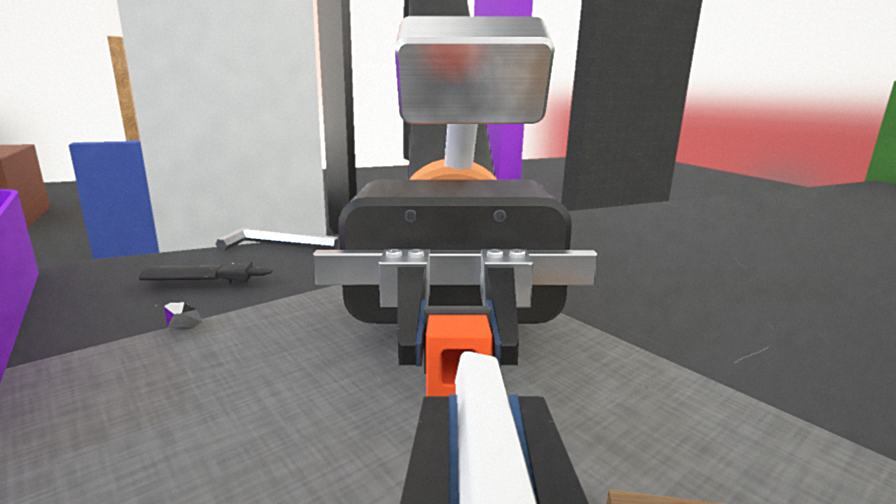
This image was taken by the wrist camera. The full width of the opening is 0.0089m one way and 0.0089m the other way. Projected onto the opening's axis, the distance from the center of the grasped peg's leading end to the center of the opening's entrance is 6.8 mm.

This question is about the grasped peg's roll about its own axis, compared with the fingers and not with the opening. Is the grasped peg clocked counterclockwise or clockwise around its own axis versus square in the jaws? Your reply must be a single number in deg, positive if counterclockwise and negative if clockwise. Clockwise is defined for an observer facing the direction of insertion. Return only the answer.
-12.0
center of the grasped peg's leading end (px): (476, 372)

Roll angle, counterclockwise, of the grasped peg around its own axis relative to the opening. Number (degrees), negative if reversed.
-12.0

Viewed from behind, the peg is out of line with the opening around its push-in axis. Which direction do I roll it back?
Counterclockwise
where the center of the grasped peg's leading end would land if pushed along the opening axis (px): (475, 361)

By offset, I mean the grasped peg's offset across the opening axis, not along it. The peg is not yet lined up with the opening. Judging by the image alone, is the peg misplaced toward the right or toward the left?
Toward the right

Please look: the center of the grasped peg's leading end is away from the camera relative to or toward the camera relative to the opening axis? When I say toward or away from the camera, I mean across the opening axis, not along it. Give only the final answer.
toward

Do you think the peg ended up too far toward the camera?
Yes
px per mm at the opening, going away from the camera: 4.0
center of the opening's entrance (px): (458, 367)
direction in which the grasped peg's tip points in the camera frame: [0.00, -0.14, 0.99]
